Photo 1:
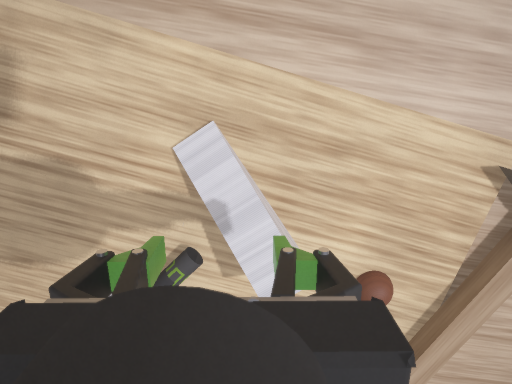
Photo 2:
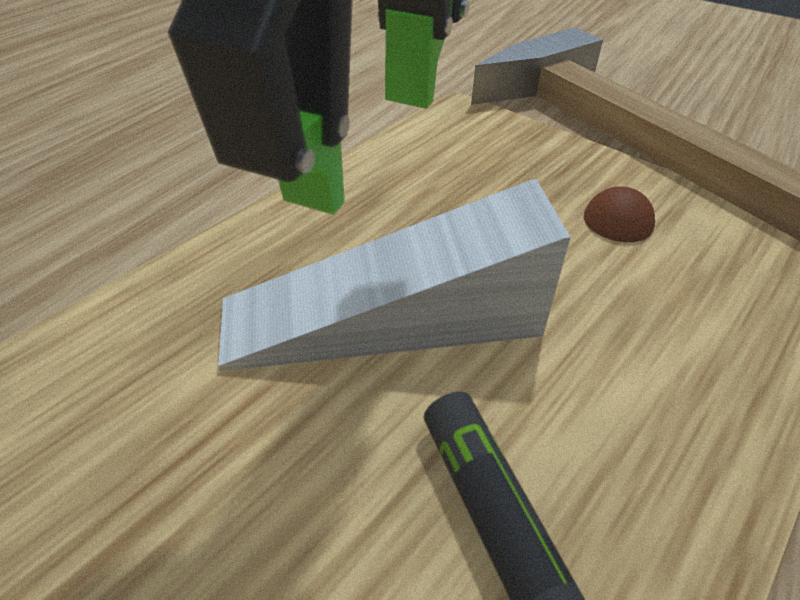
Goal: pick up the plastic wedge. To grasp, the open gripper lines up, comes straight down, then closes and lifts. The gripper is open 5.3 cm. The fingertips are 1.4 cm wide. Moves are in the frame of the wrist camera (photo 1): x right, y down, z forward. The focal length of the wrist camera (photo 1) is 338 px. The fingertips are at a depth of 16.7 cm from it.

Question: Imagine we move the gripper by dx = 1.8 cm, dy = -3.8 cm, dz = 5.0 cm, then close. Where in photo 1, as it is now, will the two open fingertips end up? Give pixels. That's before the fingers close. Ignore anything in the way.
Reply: [215, 176] and [297, 176]

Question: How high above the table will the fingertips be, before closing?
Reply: 1.7 cm

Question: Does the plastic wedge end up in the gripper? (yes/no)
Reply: no

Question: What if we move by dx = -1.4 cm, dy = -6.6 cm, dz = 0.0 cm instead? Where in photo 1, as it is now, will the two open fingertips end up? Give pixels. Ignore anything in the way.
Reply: [136, 114] and [244, 114]

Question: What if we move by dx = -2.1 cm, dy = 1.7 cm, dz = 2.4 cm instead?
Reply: [139, 271] and [233, 271]

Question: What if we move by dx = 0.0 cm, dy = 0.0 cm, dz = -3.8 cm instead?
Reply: [138, 265] and [278, 264]

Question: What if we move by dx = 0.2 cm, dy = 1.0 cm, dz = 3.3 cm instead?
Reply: [183, 255] and [272, 255]

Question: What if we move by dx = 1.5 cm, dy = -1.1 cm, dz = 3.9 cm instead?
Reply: [207, 220] and [294, 220]

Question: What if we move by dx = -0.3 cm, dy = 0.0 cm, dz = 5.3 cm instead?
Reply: [183, 235] and [264, 234]

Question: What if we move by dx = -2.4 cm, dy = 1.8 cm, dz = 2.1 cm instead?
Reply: [132, 275] and [228, 274]

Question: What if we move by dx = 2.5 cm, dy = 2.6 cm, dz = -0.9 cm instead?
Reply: [214, 307] and [327, 306]
